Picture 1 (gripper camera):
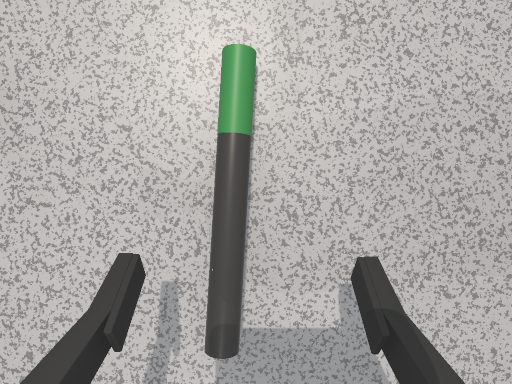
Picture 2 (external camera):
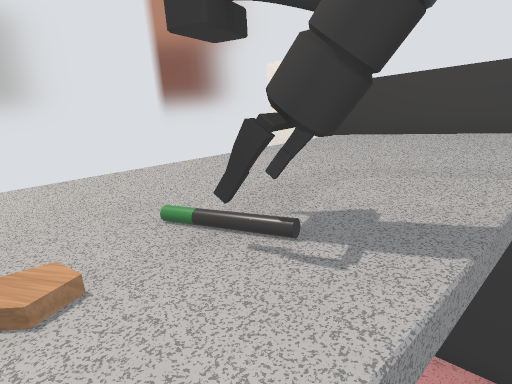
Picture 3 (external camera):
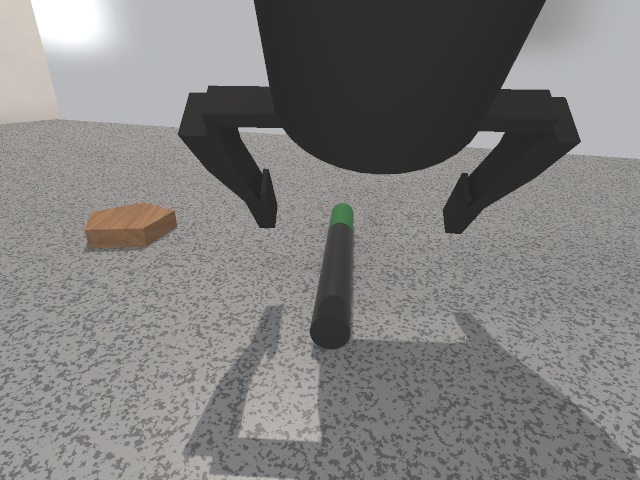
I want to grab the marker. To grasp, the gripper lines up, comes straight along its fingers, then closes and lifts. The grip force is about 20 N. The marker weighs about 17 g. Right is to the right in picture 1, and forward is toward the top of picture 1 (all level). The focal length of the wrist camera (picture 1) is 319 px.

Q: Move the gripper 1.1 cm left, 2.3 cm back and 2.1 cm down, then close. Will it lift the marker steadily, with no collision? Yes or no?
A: No

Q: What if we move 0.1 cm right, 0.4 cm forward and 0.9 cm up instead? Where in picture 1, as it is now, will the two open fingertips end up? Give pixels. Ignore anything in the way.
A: [136, 257] and [363, 260]

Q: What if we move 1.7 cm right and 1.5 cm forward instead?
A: [189, 224] and [397, 228]

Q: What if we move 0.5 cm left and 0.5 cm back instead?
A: [129, 278] and [340, 281]
